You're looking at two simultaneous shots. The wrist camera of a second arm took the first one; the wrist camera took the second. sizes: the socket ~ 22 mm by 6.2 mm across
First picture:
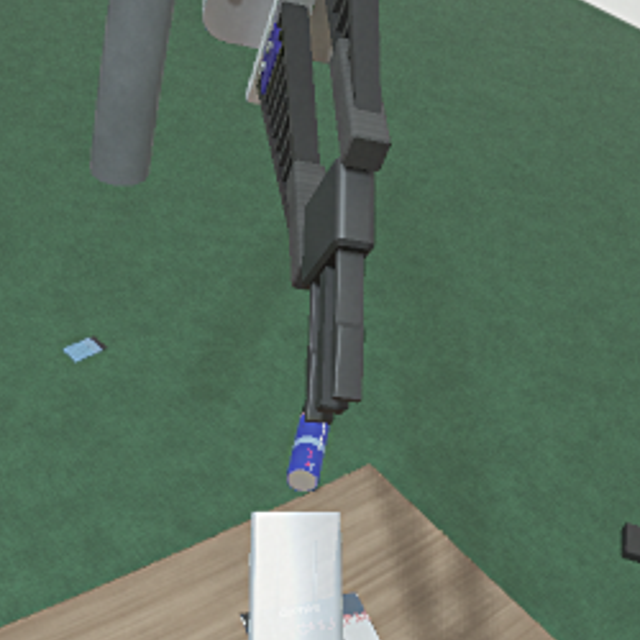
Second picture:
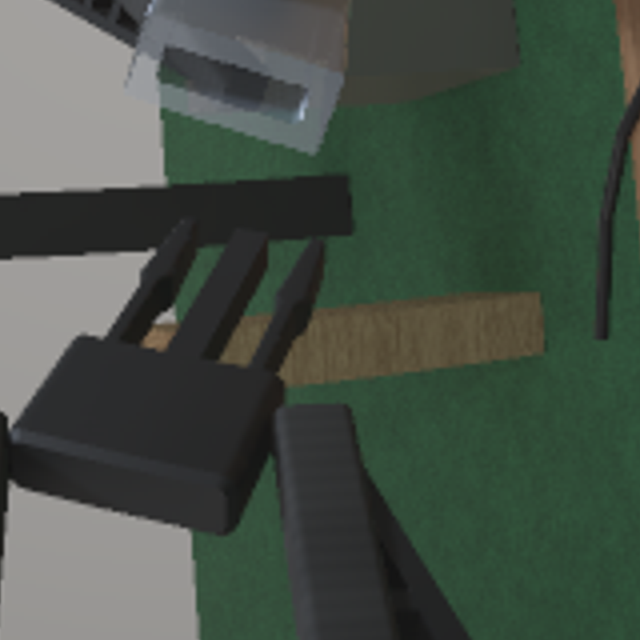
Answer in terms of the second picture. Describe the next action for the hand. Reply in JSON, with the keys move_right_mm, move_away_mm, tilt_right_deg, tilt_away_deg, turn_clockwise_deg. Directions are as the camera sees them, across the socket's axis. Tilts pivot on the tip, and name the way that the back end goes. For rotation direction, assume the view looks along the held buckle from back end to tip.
{"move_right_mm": -7.1, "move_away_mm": -7.9, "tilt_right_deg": 11, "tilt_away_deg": -1, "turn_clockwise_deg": 16}

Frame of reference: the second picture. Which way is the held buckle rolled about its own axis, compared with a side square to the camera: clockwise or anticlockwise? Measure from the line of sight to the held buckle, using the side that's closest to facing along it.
Anticlockwise
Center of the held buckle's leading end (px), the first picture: [332, 411]
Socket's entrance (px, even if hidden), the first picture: [295, 541]
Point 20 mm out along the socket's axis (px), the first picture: [295, 435]
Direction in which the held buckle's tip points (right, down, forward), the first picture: [-0.04, 0.91, -0.41]
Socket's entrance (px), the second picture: [232, 85]
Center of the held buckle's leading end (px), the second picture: [253, 247]
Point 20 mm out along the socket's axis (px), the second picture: [216, 151]
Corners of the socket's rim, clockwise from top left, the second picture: [165, 43], [311, 89], [298, 125], [154, 80]
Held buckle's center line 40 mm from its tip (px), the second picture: [147, 433]
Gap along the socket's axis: 2.9 cm
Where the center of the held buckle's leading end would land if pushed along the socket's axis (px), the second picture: [271, 141]
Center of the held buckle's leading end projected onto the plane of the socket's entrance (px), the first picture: [334, 555]
